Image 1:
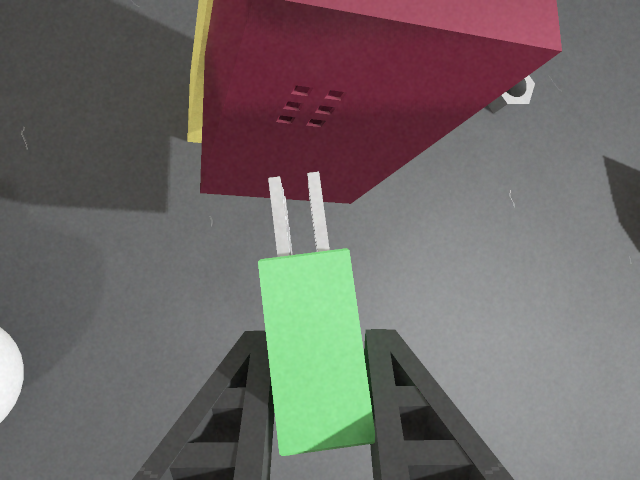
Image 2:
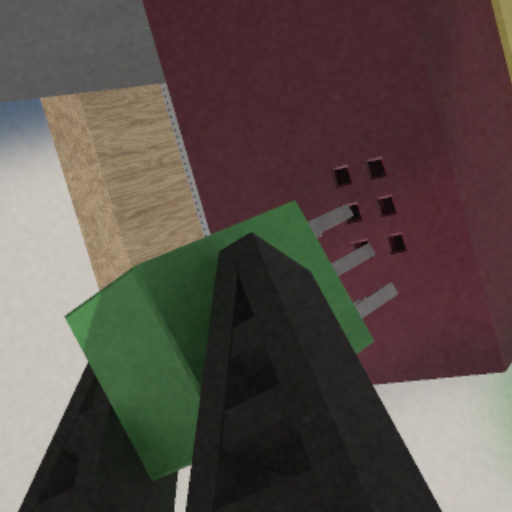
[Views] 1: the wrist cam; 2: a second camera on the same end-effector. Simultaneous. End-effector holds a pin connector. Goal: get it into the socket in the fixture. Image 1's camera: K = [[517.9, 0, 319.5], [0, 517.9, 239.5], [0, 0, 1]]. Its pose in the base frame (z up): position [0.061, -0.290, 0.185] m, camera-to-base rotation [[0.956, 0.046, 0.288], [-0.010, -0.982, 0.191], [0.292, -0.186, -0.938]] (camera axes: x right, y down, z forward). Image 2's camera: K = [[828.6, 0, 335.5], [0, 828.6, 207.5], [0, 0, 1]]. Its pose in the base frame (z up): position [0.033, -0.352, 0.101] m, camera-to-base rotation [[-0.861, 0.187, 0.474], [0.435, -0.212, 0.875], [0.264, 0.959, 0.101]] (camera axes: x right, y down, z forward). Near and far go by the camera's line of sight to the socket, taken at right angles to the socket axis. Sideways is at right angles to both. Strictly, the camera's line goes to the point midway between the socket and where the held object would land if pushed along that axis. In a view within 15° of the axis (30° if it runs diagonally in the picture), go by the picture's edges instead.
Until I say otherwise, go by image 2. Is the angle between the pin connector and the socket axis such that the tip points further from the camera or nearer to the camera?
nearer
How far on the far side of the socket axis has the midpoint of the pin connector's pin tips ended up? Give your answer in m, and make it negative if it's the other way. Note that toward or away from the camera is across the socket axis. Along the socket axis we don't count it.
-0.0019
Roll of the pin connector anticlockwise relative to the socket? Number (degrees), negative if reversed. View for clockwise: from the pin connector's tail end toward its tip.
+17
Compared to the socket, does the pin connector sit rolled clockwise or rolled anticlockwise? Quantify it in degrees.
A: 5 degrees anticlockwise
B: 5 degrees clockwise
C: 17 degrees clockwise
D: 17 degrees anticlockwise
D
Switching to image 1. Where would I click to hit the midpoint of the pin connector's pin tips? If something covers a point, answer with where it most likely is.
(295, 186)
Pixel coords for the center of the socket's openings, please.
(309, 108)
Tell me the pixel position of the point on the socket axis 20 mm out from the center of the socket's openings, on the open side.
(310, 235)
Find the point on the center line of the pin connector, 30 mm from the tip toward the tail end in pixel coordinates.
(323, 407)
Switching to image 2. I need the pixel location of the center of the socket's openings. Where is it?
(368, 209)
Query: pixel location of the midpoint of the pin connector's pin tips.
(352, 260)
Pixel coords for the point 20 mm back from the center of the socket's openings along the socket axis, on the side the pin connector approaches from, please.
(295, 248)
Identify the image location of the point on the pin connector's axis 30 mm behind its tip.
(171, 362)
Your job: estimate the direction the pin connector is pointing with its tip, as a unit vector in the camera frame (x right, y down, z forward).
[0.53, -0.24, 0.81]
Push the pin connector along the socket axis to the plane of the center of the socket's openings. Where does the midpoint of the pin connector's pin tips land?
(396, 231)
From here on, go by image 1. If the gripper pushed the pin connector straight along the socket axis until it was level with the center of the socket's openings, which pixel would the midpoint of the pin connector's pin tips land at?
(295, 95)
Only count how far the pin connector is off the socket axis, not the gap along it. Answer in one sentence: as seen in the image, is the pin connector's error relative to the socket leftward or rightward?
Its error is leftward.
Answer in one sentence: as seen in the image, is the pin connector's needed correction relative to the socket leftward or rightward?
Its needed correction is rightward.
